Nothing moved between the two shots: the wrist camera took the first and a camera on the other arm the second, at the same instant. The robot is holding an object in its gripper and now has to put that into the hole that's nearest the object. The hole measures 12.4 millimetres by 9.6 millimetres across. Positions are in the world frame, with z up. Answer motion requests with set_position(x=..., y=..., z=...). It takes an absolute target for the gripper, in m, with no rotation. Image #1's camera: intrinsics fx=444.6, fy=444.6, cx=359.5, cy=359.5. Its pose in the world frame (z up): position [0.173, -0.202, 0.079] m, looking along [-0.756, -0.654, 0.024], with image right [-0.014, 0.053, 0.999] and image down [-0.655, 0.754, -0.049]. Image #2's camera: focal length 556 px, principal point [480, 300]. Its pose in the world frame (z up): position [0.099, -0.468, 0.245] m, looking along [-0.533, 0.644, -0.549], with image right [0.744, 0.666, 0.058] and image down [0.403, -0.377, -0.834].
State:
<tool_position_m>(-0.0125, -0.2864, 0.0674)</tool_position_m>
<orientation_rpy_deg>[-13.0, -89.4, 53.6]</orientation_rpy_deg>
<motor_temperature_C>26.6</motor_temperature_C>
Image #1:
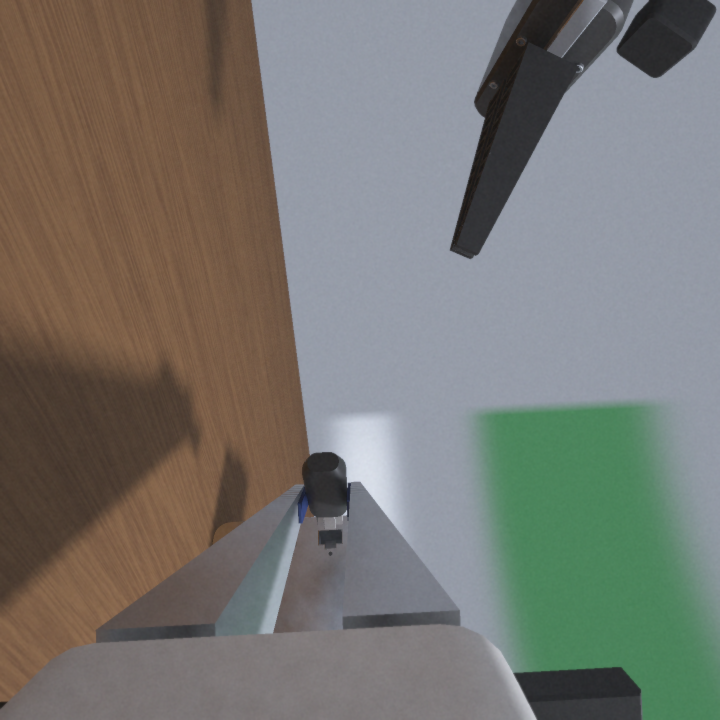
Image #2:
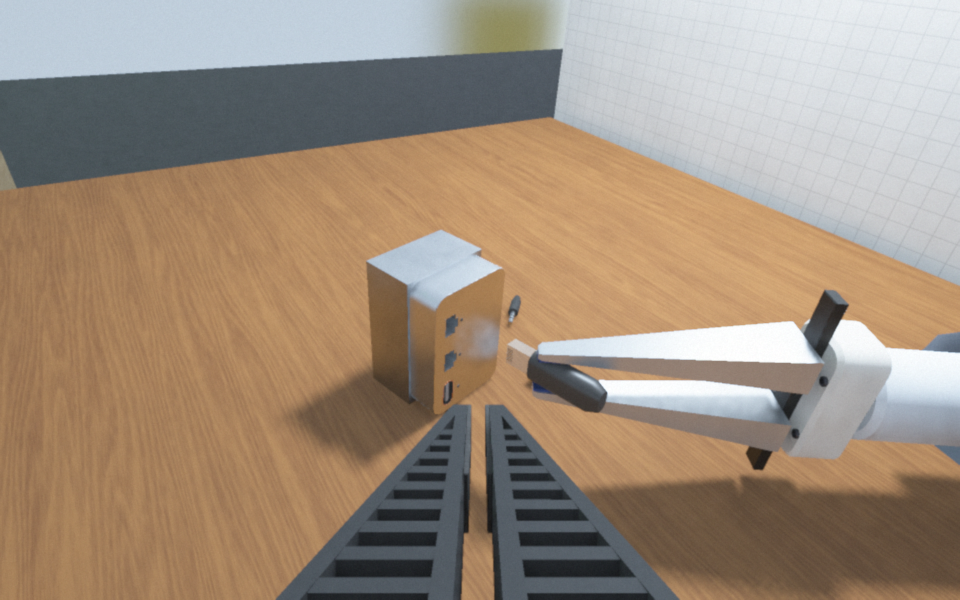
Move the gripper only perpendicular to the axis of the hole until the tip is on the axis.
set_position(x=-0.0125, y=-0.2911, z=0.0650)

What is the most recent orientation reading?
[-13.0, -89.4, 53.6]
